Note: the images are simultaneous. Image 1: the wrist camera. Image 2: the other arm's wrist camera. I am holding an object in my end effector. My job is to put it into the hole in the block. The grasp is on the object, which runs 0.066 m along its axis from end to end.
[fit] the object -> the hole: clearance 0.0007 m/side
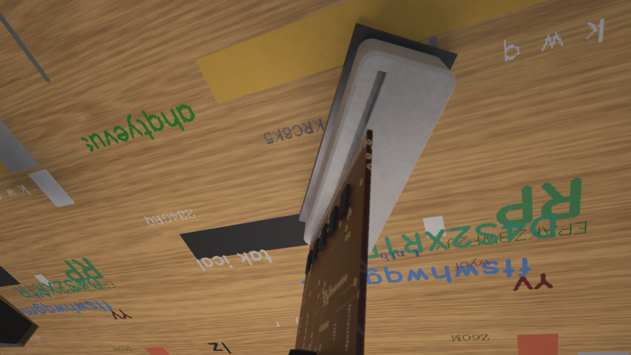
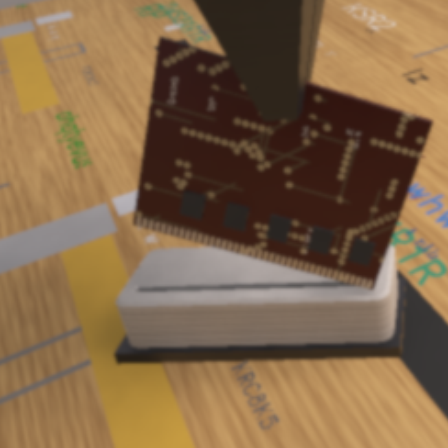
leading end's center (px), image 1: [333, 198]
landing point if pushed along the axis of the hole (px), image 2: [263, 292]
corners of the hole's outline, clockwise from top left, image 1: [377, 72], [386, 74], [324, 238], [318, 237]
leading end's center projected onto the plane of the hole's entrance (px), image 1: [334, 177]
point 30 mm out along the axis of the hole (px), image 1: [347, 218]
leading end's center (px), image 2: [256, 257]
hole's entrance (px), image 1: [346, 169]
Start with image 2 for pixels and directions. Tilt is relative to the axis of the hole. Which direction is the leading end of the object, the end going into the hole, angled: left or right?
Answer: left
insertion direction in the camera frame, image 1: [0.07, -0.57, 0.82]
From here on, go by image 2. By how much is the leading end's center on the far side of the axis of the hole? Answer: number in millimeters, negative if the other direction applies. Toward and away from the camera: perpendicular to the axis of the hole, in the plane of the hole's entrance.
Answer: -5
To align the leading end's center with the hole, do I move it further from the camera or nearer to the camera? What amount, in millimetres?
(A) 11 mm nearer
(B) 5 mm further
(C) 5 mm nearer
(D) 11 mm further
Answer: B
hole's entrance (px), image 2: [251, 285]
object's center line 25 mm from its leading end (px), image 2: [271, 195]
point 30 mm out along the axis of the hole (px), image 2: [235, 213]
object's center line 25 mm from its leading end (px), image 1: [326, 261]
